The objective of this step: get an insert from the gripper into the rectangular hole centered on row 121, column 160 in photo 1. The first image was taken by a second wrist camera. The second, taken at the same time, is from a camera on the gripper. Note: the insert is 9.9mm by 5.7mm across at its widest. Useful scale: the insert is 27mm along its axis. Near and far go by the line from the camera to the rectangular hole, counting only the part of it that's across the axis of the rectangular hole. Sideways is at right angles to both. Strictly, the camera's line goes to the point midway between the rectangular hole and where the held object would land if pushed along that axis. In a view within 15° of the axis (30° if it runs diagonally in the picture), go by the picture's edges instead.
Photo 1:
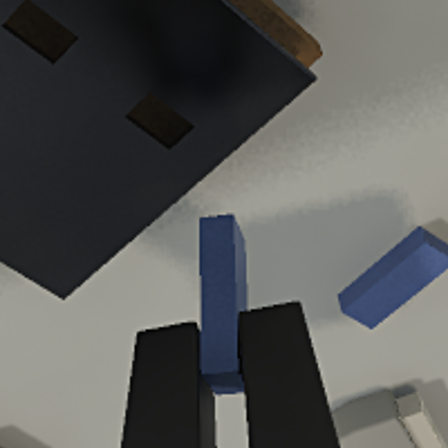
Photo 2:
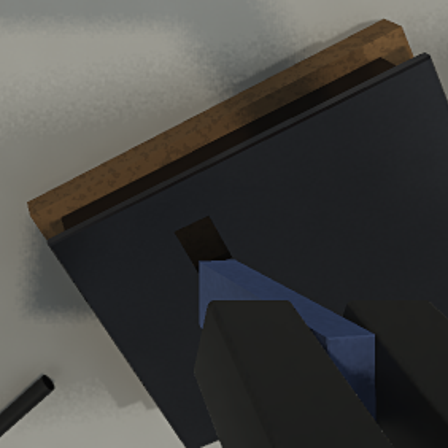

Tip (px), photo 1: (222, 229)
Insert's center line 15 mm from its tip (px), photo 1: (224, 312)
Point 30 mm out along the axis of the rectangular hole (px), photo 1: (162, 225)
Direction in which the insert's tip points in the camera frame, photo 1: [0.01, -0.85, 0.53]
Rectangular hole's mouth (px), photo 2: (203, 244)
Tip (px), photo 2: (216, 292)
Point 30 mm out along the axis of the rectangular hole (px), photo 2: (280, 371)
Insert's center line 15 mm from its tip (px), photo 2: (281, 335)
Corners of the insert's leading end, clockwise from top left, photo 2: (198, 261), (233, 259), (234, 324), (199, 326)
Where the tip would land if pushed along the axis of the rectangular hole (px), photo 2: (166, 205)
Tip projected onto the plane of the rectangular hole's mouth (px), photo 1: (214, 148)

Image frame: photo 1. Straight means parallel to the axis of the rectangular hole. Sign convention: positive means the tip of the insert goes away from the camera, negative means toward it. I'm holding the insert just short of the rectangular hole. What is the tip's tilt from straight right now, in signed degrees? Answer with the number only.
-21

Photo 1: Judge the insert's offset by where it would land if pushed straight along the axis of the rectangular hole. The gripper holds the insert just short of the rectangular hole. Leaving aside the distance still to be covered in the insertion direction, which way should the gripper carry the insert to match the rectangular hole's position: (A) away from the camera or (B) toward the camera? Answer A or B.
B

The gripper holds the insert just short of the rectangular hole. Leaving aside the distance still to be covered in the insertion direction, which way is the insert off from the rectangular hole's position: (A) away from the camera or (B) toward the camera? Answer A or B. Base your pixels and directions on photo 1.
A

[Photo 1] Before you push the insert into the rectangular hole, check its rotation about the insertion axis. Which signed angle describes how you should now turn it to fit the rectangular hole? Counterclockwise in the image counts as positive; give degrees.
+32°

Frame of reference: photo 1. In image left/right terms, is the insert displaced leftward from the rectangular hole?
No

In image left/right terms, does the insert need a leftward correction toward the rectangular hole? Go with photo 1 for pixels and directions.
Yes

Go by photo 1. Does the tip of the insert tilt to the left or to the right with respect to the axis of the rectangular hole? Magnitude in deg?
3° right

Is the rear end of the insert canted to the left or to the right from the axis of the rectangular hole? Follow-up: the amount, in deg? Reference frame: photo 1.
3° left

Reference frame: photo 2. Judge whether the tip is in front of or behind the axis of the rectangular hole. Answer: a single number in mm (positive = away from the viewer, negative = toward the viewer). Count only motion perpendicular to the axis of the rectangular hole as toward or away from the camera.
-12
